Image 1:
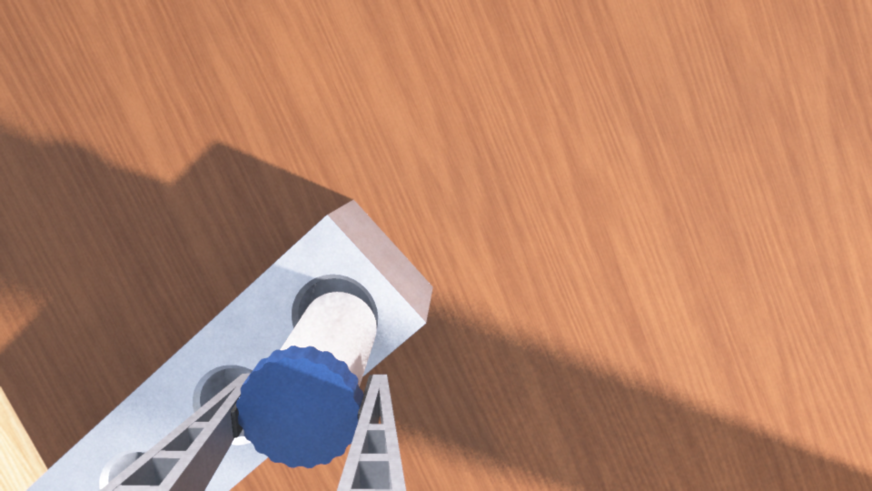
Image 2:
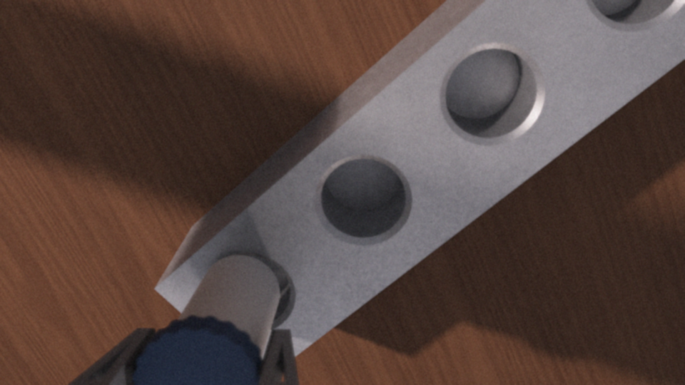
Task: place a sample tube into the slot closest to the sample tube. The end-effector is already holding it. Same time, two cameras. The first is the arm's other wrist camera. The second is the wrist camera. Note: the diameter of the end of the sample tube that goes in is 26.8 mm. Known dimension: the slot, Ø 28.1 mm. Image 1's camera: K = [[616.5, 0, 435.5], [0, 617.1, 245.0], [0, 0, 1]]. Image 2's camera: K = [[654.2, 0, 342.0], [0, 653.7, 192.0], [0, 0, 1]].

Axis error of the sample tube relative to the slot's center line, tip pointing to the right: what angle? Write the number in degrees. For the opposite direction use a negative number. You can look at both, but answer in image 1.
0

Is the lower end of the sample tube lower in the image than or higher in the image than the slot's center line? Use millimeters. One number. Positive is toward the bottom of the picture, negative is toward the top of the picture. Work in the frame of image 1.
+2.7

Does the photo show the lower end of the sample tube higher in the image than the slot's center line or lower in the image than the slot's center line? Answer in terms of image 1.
lower

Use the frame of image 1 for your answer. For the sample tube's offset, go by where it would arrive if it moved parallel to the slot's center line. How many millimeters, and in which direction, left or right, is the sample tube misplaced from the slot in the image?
2.4 mm, right

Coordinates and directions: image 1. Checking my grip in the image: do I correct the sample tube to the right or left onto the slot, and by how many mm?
Left, 2.4 mm

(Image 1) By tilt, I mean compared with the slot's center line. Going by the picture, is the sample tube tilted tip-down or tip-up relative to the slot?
tip-up

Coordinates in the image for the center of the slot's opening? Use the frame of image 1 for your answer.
(334, 316)

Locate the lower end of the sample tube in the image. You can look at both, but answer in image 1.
(340, 325)

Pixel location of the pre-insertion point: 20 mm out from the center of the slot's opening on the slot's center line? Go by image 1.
(322, 334)

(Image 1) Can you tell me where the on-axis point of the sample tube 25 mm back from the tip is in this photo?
(325, 356)

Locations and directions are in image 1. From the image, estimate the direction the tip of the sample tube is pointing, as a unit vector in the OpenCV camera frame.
[0.04, -0.27, 0.96]

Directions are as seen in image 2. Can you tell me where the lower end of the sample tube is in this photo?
(241, 290)

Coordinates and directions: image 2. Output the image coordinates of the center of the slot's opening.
(249, 294)

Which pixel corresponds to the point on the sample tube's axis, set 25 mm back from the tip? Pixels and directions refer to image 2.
(226, 323)

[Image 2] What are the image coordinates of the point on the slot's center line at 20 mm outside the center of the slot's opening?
(239, 325)

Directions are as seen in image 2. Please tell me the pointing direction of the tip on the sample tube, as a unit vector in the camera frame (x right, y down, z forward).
[0.04, -0.27, 0.96]

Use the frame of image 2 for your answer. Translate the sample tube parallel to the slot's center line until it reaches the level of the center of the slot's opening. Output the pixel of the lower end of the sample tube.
(242, 287)

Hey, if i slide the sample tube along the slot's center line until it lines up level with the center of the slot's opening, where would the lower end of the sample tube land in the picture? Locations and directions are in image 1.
(341, 324)
